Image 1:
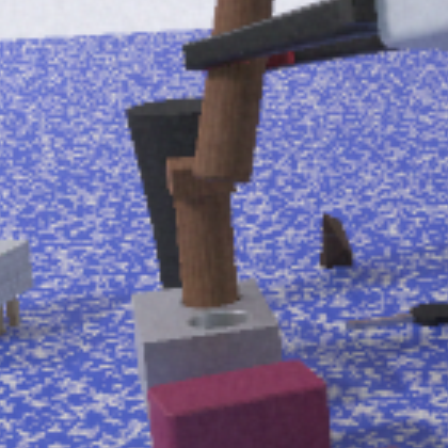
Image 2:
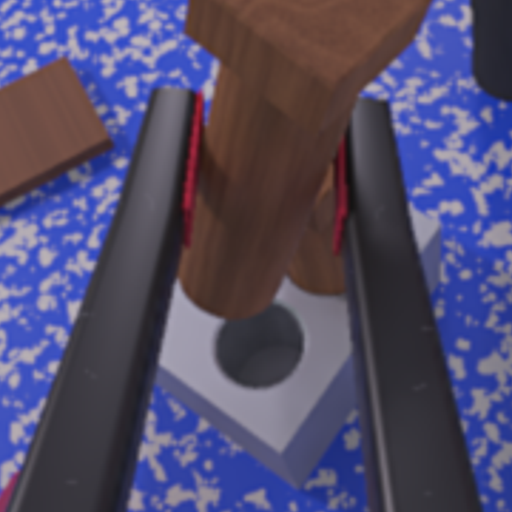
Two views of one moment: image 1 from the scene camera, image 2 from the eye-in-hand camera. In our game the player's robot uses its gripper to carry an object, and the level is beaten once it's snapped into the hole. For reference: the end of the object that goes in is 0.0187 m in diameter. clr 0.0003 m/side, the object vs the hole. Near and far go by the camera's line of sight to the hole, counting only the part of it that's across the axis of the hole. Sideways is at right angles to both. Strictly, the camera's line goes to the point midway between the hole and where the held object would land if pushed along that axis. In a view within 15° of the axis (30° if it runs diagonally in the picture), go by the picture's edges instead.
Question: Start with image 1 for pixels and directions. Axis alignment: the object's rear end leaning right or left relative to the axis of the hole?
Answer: right

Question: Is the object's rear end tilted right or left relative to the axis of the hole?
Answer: right

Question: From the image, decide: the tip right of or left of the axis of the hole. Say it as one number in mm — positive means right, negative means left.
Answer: 4

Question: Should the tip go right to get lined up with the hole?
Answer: no

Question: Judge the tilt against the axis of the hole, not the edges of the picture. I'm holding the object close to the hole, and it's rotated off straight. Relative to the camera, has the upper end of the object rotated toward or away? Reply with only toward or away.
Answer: away

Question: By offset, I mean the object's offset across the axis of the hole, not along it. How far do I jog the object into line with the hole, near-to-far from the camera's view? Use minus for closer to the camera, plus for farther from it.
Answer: +2 mm

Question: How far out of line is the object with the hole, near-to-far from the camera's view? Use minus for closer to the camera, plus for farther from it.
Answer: -2 mm
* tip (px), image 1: (221, 181)
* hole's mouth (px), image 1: (219, 319)
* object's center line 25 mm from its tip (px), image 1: (231, 104)
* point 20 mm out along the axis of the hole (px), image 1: (214, 259)
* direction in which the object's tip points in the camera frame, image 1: [-0.12, 0.99, -0.10]
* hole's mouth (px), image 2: (259, 342)
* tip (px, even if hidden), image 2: (229, 271)
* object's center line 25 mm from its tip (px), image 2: (251, 200)
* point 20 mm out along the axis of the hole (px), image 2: (244, 305)
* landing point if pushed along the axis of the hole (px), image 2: (267, 363)
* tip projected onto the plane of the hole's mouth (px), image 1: (233, 319)

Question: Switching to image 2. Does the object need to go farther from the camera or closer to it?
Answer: Farther from the camera, by 5 mm.

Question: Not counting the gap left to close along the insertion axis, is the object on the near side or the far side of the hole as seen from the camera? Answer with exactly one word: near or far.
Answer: near
